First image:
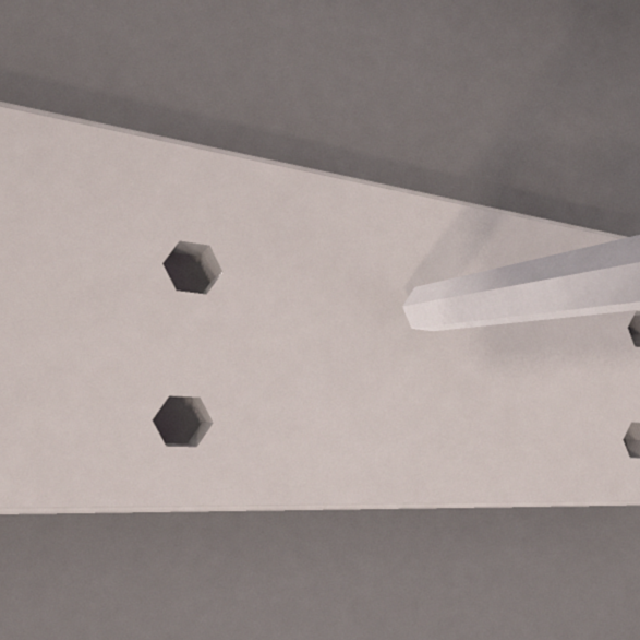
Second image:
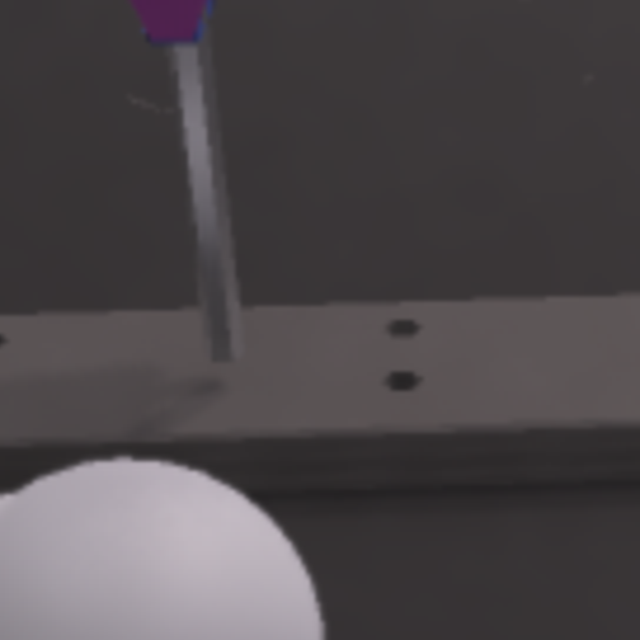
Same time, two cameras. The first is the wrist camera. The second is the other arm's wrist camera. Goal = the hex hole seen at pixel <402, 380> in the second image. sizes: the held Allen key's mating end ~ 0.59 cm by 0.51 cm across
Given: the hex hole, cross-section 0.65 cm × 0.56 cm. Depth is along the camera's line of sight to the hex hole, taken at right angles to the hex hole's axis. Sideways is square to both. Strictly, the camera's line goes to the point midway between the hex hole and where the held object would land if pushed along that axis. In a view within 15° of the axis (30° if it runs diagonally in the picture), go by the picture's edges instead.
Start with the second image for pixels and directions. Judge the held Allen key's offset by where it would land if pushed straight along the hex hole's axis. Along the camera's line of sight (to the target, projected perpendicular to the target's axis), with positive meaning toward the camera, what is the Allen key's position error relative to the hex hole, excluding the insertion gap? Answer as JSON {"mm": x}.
{"mm": -4.5}
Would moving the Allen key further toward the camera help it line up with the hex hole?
Yes
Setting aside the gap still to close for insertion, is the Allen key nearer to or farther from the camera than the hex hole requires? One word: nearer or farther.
farther
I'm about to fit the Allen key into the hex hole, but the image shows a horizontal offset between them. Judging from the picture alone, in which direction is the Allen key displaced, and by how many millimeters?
Left, 26.6 mm.
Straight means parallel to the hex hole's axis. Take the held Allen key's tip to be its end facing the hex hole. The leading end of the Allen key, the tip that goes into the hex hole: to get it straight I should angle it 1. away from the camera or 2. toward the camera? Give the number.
1
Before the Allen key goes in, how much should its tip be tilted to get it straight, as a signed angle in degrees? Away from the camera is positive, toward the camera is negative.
+2°
